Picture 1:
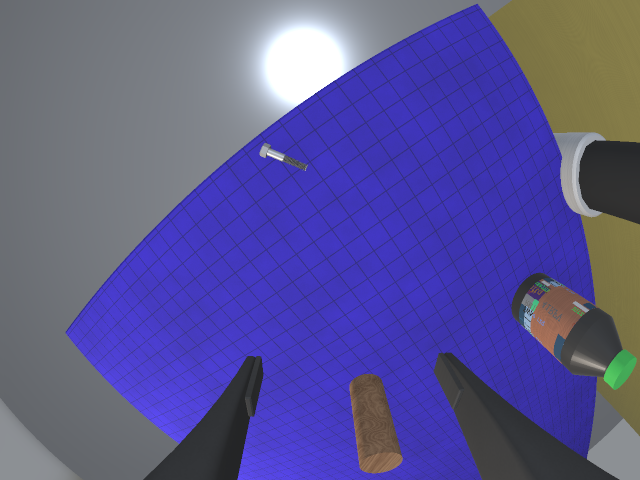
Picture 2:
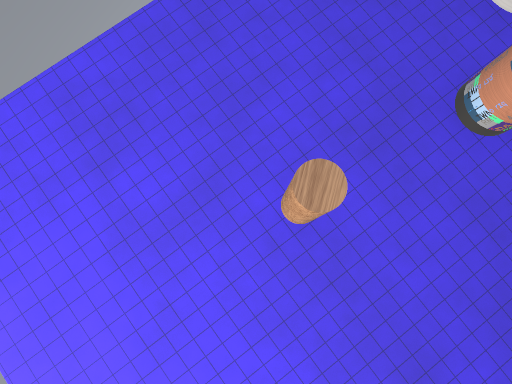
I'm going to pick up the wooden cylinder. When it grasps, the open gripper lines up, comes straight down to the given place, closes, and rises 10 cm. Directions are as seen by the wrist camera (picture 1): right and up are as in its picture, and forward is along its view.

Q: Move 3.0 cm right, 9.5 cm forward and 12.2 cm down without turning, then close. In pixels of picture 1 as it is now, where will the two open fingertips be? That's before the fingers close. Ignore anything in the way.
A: (328, 445) and (410, 439)

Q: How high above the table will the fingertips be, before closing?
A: 7.7 cm

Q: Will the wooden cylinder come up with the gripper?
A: Yes

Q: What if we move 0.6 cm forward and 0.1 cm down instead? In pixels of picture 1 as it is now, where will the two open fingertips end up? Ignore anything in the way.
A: (265, 362) and (430, 359)

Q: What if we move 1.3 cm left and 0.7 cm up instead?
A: (230, 346) and (408, 348)

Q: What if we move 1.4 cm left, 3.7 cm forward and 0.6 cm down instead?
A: (250, 345) and (385, 347)

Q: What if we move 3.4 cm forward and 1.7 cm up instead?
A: (274, 306) and (414, 306)

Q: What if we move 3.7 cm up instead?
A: (259, 274) and (442, 275)

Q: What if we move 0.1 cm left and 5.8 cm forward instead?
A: (280, 325) and (399, 324)

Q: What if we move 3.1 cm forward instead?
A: (274, 340) and (413, 338)

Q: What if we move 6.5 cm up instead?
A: (259, 199) and (442, 204)
